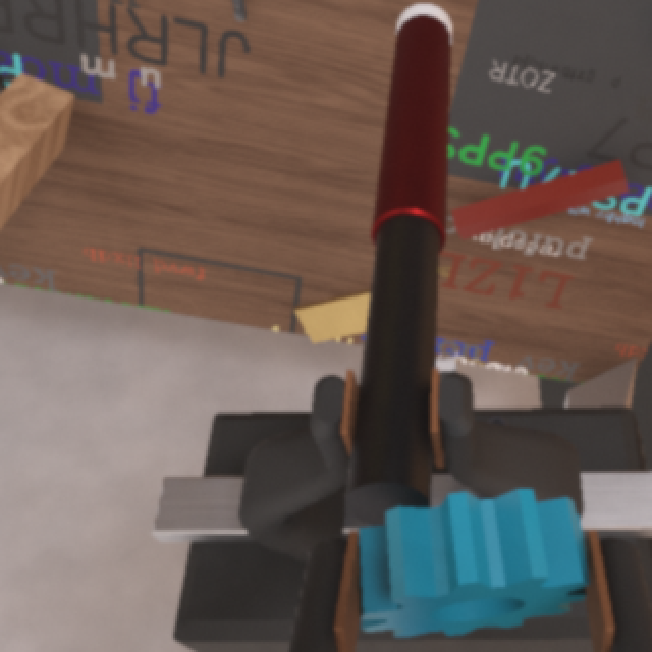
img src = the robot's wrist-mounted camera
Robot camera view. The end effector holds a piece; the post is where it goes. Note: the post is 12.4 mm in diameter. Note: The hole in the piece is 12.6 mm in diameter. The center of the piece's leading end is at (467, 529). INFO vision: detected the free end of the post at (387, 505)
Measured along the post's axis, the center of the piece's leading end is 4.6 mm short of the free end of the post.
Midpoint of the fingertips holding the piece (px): (473, 557)
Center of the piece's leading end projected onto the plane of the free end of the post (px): (467, 499)
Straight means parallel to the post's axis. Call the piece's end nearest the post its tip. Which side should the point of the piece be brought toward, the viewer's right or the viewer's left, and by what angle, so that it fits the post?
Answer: The viewer's right, 8°
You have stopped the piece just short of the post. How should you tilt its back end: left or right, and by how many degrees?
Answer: Left, 8°
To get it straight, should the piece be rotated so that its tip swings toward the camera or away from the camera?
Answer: Away from the camera
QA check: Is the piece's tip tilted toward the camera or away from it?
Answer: The tip is tilted 12° toward the camera.
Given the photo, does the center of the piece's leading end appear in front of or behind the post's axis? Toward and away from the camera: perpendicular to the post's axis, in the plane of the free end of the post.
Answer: In front
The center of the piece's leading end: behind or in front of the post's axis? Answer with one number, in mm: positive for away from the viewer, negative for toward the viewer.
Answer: -2.4
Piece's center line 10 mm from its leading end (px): (477, 605)
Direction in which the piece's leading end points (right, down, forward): [-0.12, -0.82, 0.56]
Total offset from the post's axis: 11.7 mm
